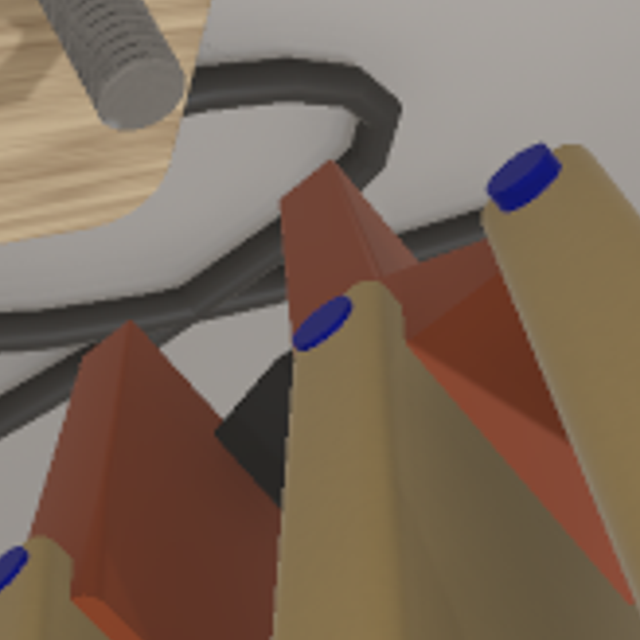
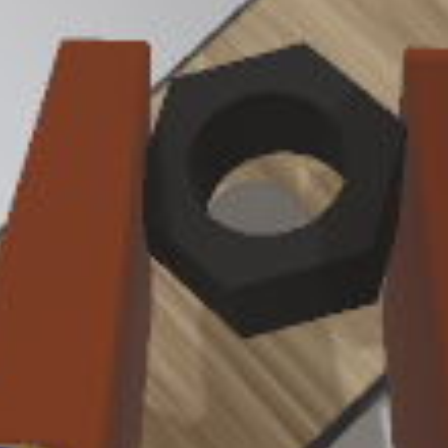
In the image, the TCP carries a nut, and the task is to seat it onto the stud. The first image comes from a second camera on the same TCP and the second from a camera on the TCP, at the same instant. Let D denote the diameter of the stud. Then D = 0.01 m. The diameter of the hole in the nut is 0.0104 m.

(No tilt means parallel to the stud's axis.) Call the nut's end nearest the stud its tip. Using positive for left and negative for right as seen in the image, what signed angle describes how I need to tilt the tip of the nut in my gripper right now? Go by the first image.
-14.1°
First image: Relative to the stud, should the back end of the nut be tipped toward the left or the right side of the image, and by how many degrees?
Toward the left side, 14.1 degrees
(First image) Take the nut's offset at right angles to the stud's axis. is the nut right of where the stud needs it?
no
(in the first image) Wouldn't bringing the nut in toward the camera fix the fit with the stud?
No
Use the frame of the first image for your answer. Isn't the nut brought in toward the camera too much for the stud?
Yes
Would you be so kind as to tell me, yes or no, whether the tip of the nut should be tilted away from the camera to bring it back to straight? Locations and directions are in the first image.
Yes
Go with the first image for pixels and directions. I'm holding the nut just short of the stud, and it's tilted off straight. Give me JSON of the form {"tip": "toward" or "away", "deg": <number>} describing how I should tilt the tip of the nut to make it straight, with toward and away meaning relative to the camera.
{"tip": "away", "deg": 17.5}
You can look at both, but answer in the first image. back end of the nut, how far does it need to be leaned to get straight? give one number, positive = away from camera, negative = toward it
-17.5°
